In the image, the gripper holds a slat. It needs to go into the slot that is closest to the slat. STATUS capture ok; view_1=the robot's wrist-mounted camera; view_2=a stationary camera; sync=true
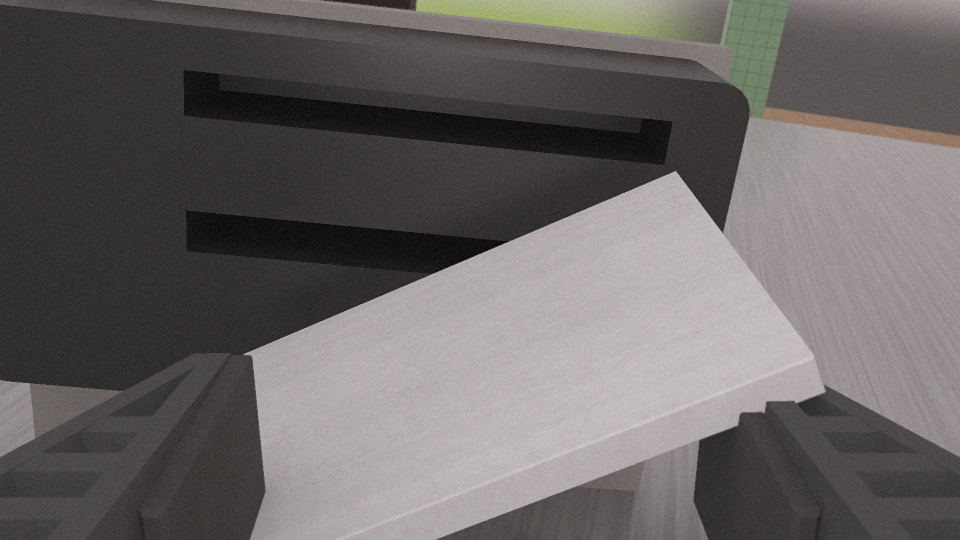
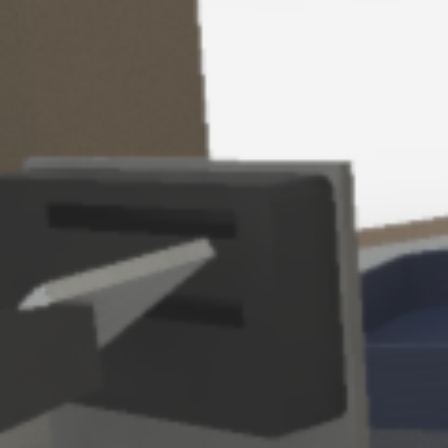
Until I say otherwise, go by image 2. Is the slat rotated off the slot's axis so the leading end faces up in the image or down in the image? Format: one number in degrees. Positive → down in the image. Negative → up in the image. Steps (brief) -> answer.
Leading end at (132, 311)
10 mm back along its center line: (99, 321)
If it were straight, that would be at (98, 319)
The difference has a component of 2.6 px down in the image
At about 4.53 px/mm, that's 2.6 / 4.53 = 0.6 mm
Its tail end leans asin(0.6 / 10) = 3° that way, so its leading end points up in the image
=> -3
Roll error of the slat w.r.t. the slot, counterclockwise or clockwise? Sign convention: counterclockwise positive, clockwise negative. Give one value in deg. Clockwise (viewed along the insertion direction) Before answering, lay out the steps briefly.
Across its leading end, its midline runs from (128, 303) to (136, 319)
Matched to the slot, that would run from (131, 302) to (133, 319)
So it's rolled about 30° counterclockwise
=> 30
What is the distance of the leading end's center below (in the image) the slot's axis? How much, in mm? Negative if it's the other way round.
1.0
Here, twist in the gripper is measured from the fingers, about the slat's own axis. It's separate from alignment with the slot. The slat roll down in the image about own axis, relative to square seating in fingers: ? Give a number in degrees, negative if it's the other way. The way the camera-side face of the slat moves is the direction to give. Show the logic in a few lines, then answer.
Across its leading end, its midline runs from (128, 303) to (136, 319)
Square in the fingers, that would run from (130, 302) to (134, 319)
So it's rolled about 24° up in the image
=> -24
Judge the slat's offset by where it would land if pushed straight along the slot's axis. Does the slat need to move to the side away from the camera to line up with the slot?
Yes
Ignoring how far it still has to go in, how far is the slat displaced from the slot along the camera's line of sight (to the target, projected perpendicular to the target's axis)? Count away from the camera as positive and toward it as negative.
-5.7 mm
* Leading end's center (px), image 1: (458, 277)
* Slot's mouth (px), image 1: (418, 252)
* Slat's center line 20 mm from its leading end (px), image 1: (462, 354)
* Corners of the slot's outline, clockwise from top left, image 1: (186, 210), (646, 254), (639, 293), (186, 251)
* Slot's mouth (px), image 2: (143, 304)
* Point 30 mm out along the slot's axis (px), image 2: (41, 327)
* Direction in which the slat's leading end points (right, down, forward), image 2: [0.70, -0.24, 0.67]
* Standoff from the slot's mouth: 8.4 mm
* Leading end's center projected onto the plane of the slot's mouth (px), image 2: (159, 304)
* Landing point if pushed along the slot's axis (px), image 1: (458, 254)
